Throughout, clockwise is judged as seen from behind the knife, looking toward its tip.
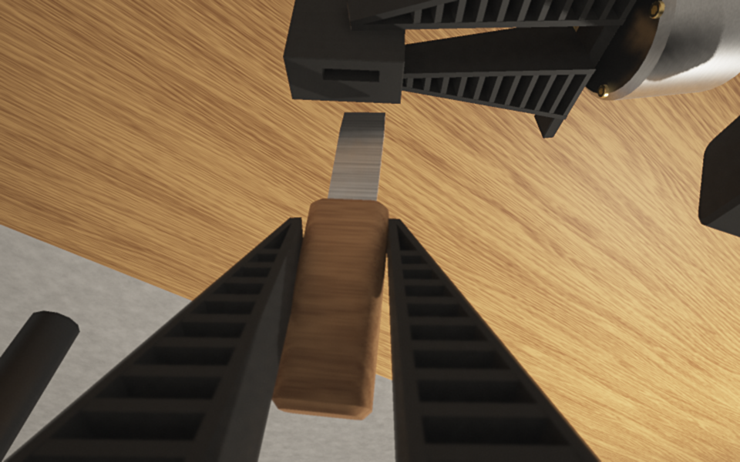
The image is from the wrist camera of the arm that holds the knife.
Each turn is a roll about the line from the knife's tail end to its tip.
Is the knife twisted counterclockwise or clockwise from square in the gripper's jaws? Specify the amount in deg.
5 degrees counterclockwise
